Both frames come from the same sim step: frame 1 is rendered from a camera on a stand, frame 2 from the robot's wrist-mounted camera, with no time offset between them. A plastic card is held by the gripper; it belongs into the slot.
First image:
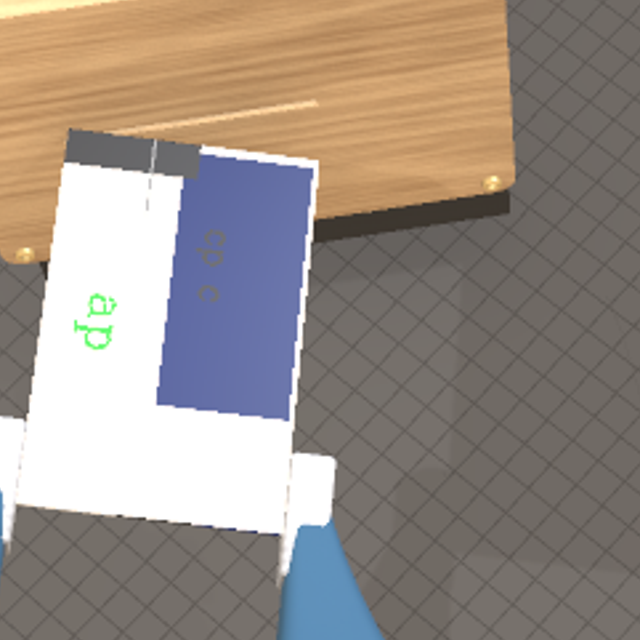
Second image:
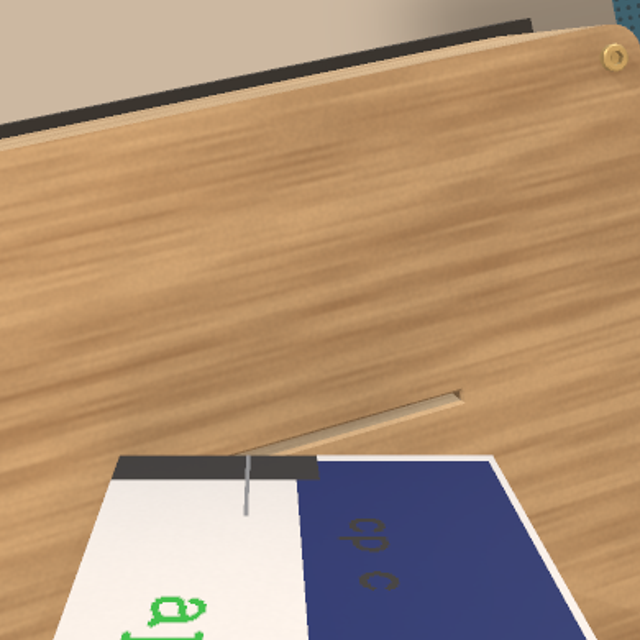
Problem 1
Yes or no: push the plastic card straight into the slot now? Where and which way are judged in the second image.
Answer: No. Swing the plastic card's rear end 12° to the right, pivoting on its leading end. Turn it 11° anticlockwise, as seen from its rear end. Then push it straight in.
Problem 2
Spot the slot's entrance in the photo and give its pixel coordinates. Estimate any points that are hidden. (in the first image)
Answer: (190, 121)
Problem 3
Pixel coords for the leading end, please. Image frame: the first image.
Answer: (194, 145)
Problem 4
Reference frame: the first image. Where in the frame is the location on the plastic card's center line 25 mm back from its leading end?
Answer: (181, 249)
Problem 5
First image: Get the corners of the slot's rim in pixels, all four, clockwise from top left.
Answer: (68, 138), (311, 101), (311, 104), (70, 141)
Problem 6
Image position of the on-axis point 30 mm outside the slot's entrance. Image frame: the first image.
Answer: (205, 245)
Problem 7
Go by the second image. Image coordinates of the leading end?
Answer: (306, 458)
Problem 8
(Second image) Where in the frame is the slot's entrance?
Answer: (295, 444)
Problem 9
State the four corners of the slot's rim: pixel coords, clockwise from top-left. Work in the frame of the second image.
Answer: (121, 489), (455, 393), (456, 402), (122, 498)
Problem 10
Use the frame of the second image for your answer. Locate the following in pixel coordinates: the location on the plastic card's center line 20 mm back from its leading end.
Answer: (312, 522)
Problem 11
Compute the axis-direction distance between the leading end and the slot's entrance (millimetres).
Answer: 5.7
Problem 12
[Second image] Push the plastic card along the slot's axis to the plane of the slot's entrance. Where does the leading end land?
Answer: (296, 444)
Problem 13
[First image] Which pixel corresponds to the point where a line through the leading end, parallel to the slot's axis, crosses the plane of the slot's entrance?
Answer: (191, 121)
